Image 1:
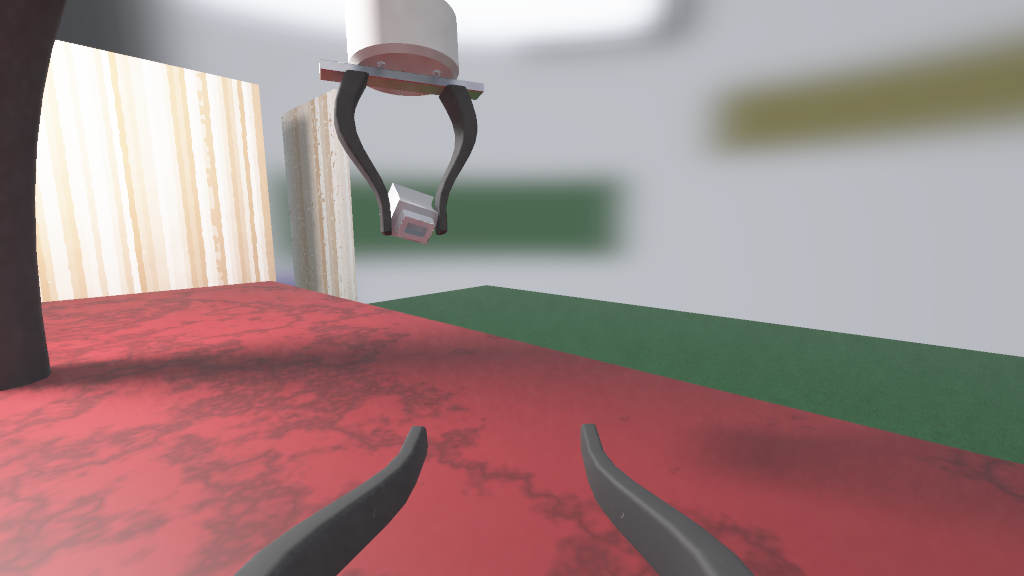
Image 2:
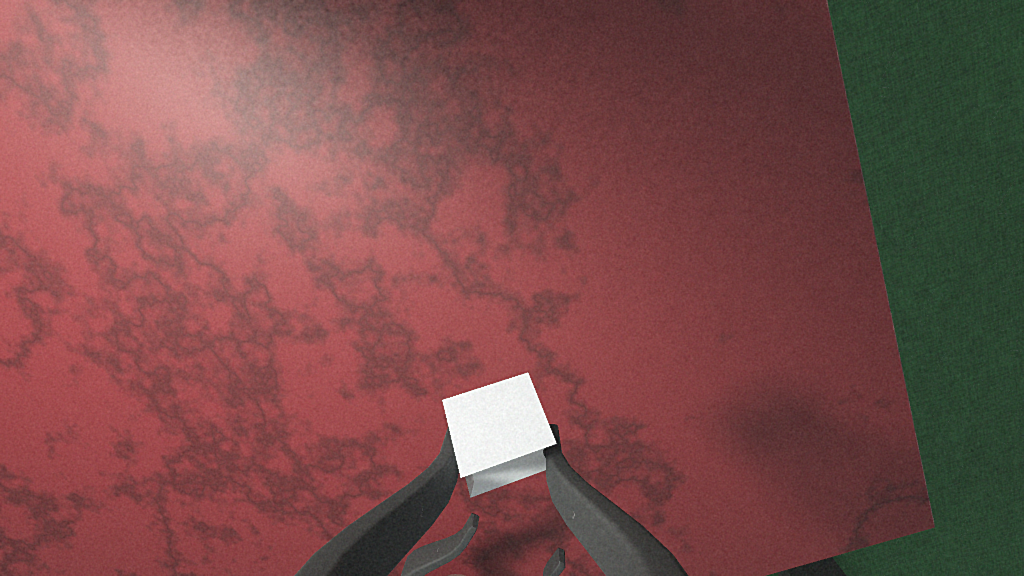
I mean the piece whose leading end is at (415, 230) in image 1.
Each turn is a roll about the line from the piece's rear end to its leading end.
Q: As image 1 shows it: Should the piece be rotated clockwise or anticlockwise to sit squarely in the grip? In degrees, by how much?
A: 19° anticlockwise
